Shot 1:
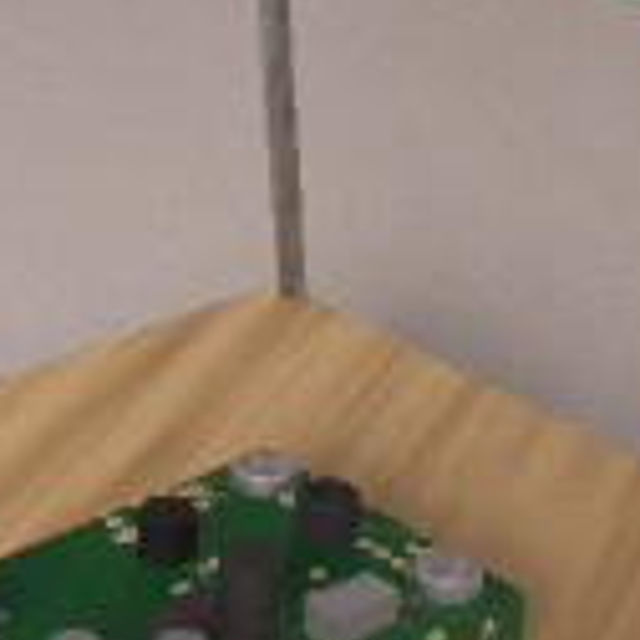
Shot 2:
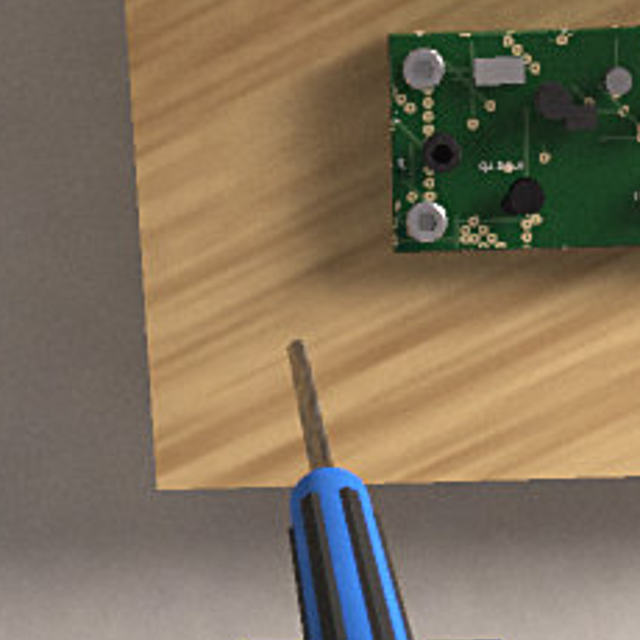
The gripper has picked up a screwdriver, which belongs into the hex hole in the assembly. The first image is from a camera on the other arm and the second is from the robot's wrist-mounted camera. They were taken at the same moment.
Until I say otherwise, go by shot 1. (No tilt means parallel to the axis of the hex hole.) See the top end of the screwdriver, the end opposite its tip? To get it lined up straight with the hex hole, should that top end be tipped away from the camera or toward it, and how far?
Away from the camera, 1.5 degrees.

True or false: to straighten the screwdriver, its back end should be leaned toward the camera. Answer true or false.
false

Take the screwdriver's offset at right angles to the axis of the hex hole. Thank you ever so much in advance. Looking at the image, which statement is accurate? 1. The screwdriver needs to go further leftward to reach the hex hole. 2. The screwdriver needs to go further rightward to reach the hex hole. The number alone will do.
2

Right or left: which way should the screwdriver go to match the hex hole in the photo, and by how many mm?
Right, 5 mm

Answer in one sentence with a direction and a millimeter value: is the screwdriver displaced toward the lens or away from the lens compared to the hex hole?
It is displaced 40 mm away from the lens.

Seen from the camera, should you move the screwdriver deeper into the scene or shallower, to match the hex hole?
Shallower

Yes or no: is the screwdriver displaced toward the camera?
No

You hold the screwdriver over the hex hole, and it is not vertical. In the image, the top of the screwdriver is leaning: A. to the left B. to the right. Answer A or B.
A

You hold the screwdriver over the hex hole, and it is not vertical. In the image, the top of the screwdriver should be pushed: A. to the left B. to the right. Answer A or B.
B
